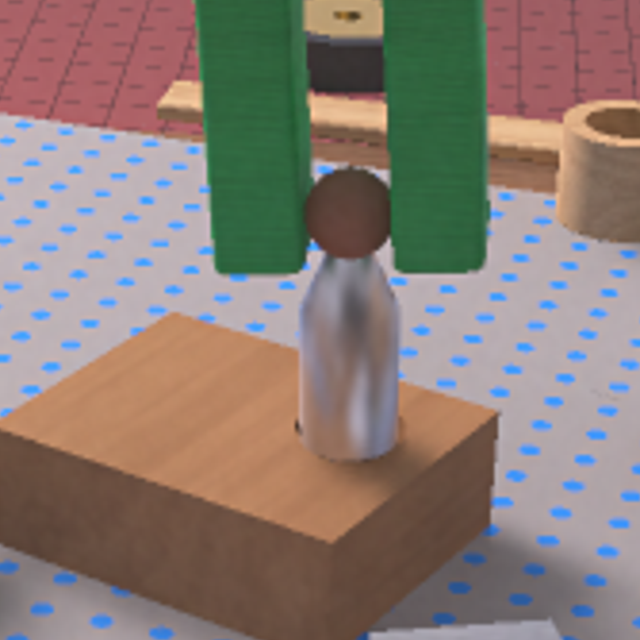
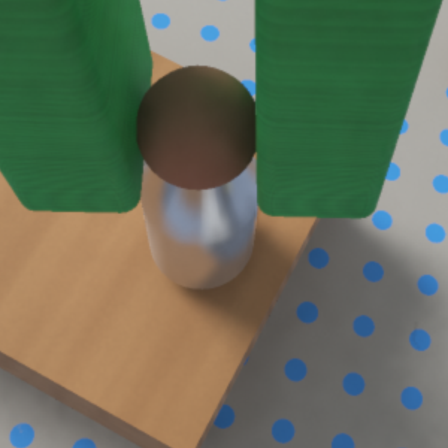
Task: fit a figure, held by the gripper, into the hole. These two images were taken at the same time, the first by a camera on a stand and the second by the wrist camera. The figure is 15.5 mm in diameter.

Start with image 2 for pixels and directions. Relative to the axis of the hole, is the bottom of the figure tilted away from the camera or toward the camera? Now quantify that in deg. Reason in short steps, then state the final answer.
If it were straight, the figure would be seen about 19° from end-on
It's seen about 19° from end-on
Its top leans 19 - 19 = 0°
Final answer: 0 deg

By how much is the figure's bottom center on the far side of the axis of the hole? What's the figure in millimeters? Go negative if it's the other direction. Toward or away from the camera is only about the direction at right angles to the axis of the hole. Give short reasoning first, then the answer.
Image 2: bottom at (201, 239), hole at (203, 200)
Image 1: bottom at (349, 440), hole at (351, 427)
Let g be the gap along the axis, d the offset away from image 2's camera, and s the offset to the right in image 2
s ≈ 0.3 mm
In image 2 it looks -5.8 mm out along the axis: 0.37 g + 0.93 d = -5.8
In image 1 it looks -2.0 mm out along the axis: 0.89 g + 0.46 d - 0.04 s = -2.0
Solving: g = 1.2 mm, d = -6.7 mm
Final answer: -6.7

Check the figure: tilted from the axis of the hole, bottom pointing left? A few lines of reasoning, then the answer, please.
Bottom at (201, 239)
30 mm back along its center line: (199, 158)
If it were straight, that would be at (210, 157)
The difference has a component of 10.9 px left
At about 8.37 px/mm, that's 10.9 / 8.37 = 1.3 mm
Its top leans asin(1.3 / 30) = 2° that way, so its bottom points right
Final answer: No
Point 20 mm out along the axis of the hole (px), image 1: (357, 313)
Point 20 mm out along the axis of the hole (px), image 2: (208, 145)
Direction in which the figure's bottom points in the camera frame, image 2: [-0.07, 0.44, 0.89]
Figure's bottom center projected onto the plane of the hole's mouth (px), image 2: (201, 242)
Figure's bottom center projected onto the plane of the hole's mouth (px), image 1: (348, 446)
